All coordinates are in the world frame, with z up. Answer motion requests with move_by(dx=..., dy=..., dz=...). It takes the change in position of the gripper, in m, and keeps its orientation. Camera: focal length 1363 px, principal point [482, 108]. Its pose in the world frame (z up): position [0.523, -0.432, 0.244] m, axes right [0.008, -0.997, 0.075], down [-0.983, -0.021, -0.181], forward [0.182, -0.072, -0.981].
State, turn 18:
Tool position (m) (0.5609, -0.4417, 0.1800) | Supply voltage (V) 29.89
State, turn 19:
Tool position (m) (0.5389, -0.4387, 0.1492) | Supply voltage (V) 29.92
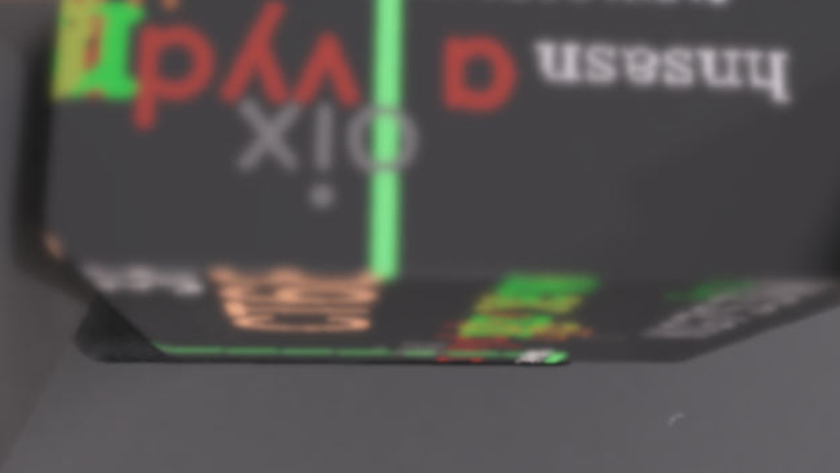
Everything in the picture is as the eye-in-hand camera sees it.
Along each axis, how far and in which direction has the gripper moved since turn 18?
(-0.0220, 0.0030, -0.0308)
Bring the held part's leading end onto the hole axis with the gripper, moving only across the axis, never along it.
move_by(dx=0.0019, dy=0.0096, dz=-0.0002)
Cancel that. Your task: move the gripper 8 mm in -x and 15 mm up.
move_by(dx=-0.0080, dy=0.0000, dz=0.0150)
